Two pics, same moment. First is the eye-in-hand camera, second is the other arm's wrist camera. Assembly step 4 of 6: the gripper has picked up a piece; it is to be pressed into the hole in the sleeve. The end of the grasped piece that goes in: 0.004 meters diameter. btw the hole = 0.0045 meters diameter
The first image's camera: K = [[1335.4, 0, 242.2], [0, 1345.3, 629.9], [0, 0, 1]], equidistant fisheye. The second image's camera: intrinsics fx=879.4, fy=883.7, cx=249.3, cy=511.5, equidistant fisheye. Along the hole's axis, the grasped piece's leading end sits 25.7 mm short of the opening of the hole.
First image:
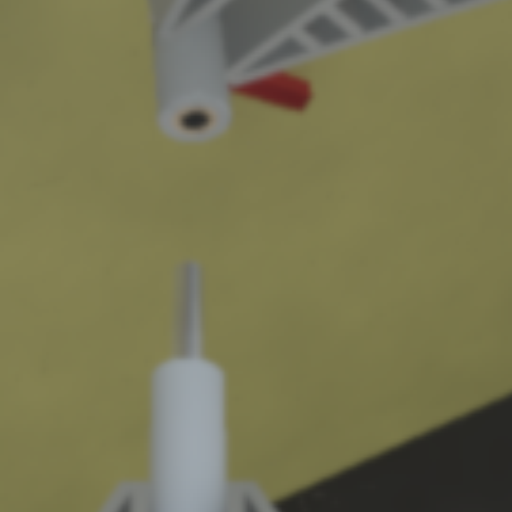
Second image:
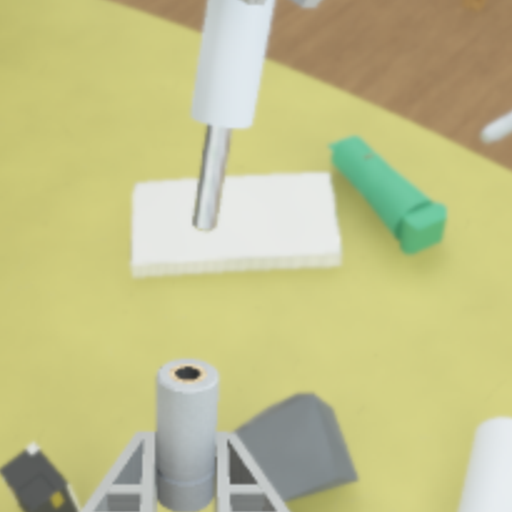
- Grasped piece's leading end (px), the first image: [188, 266]
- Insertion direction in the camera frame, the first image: [-0.09, -0.95, 0.31]
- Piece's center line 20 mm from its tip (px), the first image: [187, 391]
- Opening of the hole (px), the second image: [187, 373]
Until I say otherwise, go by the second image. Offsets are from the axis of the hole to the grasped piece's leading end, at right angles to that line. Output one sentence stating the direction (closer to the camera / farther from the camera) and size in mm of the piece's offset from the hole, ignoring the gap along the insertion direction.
The piece is 2.1 mm farther from the camera.
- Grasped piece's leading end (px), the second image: [203, 228]
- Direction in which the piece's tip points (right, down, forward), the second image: [-0.16, 0.76, 0.63]
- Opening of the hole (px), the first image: [194, 120]
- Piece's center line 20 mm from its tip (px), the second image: [223, 106]
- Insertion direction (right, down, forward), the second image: [-0.06, 0.76, 0.64]
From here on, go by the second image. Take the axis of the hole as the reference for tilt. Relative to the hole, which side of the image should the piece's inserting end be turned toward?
Right
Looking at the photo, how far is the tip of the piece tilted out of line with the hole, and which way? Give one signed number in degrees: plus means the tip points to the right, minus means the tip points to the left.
-6°
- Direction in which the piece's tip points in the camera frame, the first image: [-0.02, -0.92, 0.38]
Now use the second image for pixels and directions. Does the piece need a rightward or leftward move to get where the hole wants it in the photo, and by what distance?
Leftward, 1.7 mm
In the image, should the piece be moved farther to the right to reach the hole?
No
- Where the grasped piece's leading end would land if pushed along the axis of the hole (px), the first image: [176, 121]
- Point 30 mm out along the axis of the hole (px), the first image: [210, 292]
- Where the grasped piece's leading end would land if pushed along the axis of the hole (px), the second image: [198, 367]
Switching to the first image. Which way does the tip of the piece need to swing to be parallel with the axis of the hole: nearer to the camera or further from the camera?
Nearer
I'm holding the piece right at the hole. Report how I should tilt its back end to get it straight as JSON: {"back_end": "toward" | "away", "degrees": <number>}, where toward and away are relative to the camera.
{"back_end": "away", "degrees": 4}
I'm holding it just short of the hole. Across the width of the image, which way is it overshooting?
To the left.
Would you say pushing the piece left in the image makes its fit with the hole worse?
Yes
